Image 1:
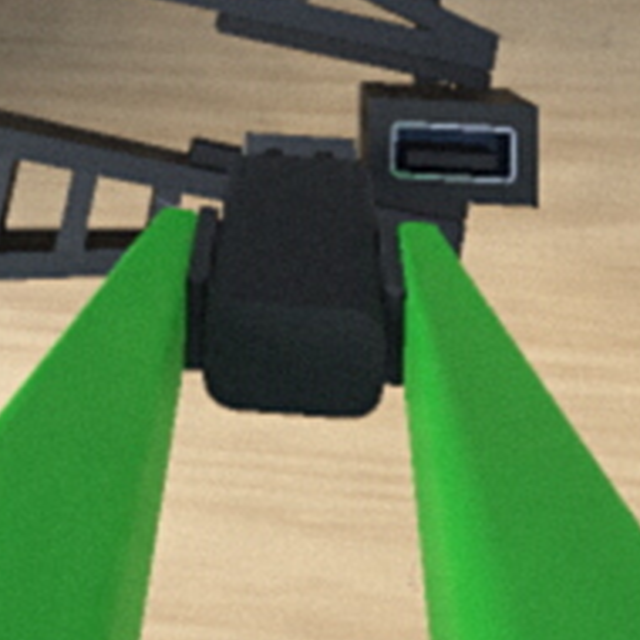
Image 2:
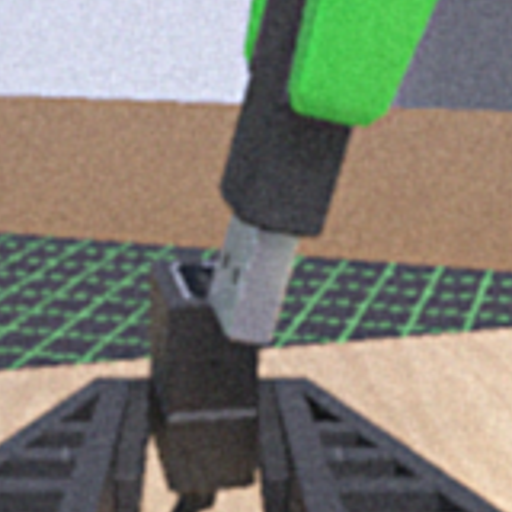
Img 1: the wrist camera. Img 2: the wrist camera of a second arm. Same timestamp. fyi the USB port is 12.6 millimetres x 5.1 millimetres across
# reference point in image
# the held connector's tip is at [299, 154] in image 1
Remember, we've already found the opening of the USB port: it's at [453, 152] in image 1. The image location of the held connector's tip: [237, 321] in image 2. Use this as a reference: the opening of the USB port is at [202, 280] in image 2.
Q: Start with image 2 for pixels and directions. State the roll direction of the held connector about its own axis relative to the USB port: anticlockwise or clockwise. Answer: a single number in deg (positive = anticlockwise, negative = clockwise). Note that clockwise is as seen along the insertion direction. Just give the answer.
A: 0
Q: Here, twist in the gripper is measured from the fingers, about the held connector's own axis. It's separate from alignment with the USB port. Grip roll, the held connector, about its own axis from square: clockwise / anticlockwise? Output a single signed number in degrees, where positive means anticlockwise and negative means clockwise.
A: 0
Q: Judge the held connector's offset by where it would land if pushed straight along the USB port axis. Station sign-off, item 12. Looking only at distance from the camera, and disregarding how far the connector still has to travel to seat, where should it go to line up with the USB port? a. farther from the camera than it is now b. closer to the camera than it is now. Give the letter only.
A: a
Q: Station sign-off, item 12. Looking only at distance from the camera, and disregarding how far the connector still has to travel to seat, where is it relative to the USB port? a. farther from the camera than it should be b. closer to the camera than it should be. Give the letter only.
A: b
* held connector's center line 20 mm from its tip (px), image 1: [297, 231]
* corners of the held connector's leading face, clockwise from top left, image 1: [245, 130], [355, 137], [354, 177], [244, 170]
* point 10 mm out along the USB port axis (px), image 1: [464, 164]
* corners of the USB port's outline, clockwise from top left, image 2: [173, 265], [213, 263], [233, 296], [189, 298]
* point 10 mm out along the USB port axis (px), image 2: [203, 198]
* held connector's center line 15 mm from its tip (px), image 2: [275, 187]
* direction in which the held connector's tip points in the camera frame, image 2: [-0.25, 0.92, 0.30]
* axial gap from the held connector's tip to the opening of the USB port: 1 mm
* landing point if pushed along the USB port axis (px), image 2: [237, 327]
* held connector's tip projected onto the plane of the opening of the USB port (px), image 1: [299, 153]
